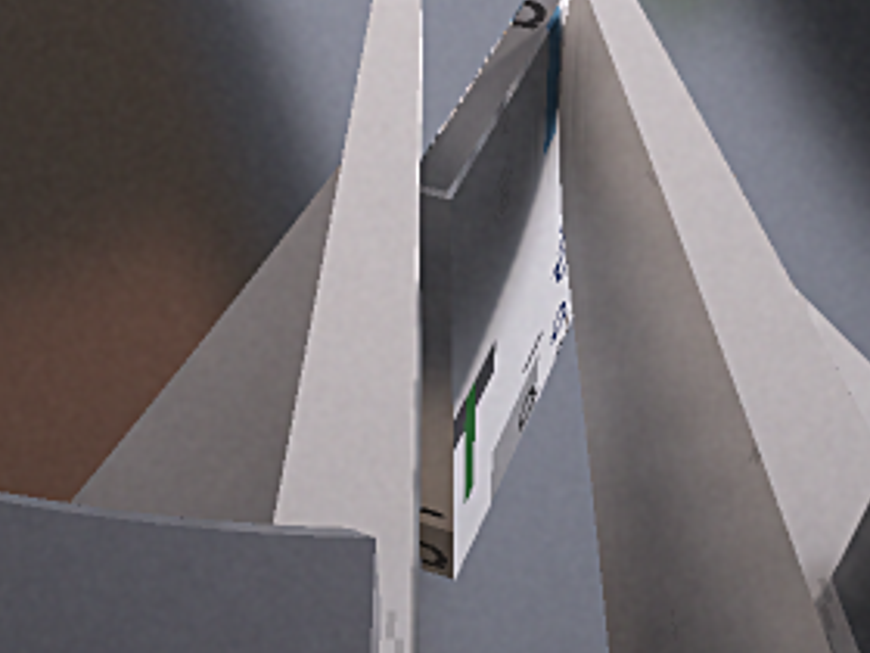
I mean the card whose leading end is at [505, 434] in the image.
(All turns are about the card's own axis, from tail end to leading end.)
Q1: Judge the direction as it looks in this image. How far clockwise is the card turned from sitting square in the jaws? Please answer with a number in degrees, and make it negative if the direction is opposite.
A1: 22
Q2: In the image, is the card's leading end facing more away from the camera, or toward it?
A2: away
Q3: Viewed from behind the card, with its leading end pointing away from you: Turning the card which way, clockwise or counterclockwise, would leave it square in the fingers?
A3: counterclockwise
